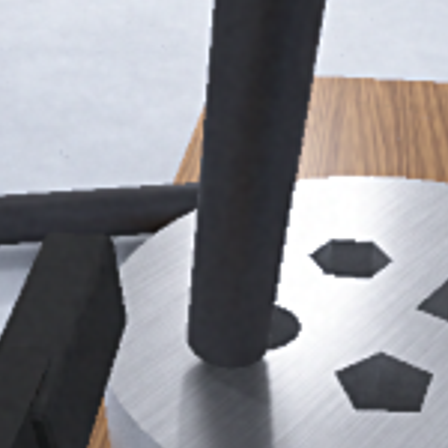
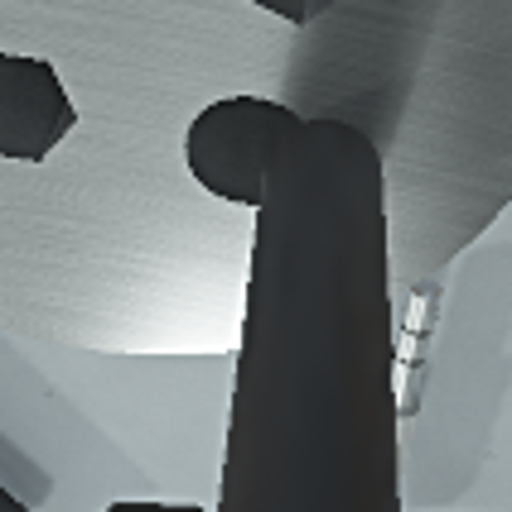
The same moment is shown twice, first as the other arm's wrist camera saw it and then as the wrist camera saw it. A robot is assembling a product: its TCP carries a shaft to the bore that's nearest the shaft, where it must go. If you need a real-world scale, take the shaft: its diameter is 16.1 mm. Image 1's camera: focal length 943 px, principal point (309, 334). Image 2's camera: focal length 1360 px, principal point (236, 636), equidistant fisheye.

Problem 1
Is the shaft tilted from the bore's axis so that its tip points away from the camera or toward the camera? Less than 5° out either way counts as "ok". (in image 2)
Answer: Away

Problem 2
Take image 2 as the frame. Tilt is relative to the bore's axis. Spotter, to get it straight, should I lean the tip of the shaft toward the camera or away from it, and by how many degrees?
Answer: Toward the camera, 10°

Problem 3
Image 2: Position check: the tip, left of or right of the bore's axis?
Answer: Right

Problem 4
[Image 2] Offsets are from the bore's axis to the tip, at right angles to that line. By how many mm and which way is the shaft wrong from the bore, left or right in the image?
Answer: 10.3 mm right

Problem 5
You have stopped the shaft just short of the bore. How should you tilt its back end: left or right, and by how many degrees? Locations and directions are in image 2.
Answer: Left, 2°

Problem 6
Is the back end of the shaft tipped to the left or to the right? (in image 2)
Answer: right
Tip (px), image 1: (228, 338)
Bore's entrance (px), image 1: (257, 325)
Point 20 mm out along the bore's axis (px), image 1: (256, 239)
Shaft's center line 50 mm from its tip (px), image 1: (256, 108)
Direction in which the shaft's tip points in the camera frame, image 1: [-0.15, 0.73, 0.67]
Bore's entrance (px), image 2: (249, 152)
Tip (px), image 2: (322, 173)
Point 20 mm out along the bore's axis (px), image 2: (230, 233)
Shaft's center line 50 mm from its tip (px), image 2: (315, 361)
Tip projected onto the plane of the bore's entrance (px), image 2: (324, 161)
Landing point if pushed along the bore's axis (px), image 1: (228, 351)

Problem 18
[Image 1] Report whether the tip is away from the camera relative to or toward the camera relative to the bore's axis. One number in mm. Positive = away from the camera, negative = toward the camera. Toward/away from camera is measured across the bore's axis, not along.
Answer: -8.5

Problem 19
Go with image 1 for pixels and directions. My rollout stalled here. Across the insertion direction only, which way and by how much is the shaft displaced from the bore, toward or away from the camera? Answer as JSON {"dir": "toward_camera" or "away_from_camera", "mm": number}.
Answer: {"dir": "toward_camera", "mm": 8.5}

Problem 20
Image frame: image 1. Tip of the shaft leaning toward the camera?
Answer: No

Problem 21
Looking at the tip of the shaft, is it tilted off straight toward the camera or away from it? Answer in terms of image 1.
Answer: Away
